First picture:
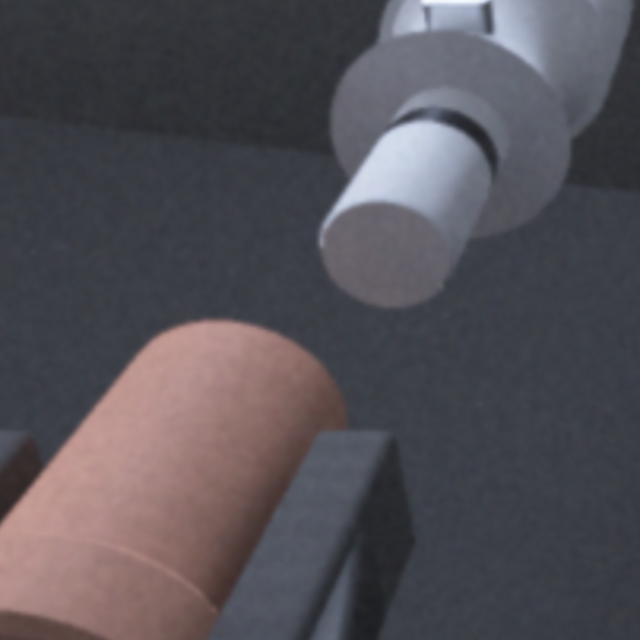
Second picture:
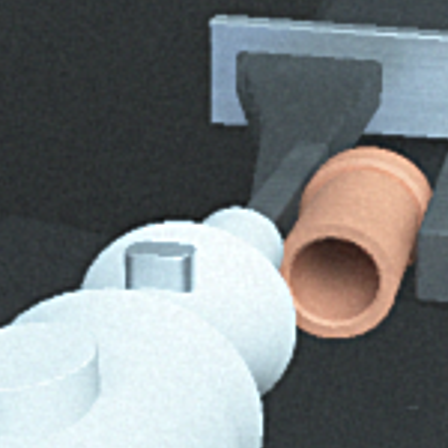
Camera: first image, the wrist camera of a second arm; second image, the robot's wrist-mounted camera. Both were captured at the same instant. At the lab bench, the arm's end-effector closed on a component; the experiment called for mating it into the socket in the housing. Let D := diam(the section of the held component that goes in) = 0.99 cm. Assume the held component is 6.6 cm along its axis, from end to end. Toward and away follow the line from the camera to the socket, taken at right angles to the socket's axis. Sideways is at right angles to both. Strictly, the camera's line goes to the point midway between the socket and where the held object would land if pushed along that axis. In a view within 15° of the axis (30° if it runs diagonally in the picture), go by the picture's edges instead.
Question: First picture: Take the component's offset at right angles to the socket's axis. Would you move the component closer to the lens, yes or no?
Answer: No
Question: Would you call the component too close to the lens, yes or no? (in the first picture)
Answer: Yes
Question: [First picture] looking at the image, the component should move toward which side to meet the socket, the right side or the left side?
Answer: the left side
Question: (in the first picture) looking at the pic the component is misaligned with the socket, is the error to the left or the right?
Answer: to the right
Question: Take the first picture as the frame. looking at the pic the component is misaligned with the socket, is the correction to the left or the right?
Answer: to the left
